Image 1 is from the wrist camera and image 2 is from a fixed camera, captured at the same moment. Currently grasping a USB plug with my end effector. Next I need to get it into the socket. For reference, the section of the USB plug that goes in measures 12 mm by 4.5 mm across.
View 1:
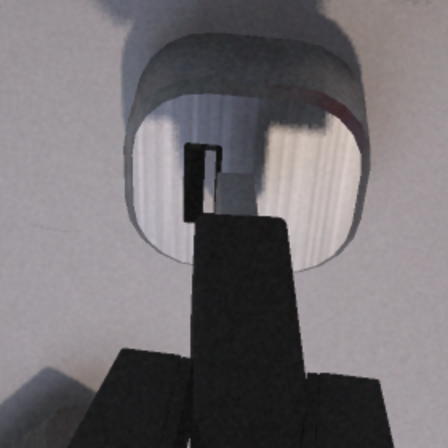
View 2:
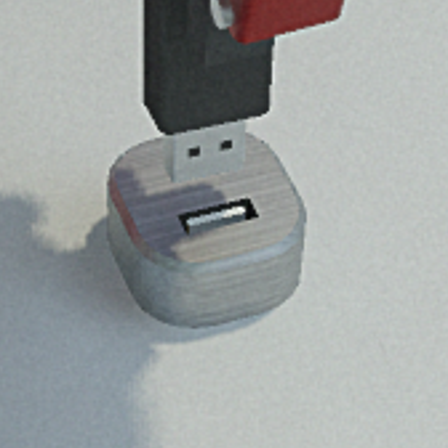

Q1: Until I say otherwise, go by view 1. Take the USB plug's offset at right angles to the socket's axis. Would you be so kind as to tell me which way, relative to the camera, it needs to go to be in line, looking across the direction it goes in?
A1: Away from the camera
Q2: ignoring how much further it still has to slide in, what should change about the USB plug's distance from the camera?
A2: make it farther
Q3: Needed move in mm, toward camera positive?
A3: -1 mm
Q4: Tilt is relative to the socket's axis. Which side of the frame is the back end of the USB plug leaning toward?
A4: Right
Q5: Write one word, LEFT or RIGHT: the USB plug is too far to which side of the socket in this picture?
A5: RIGHT
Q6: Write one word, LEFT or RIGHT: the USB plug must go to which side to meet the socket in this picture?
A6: LEFT
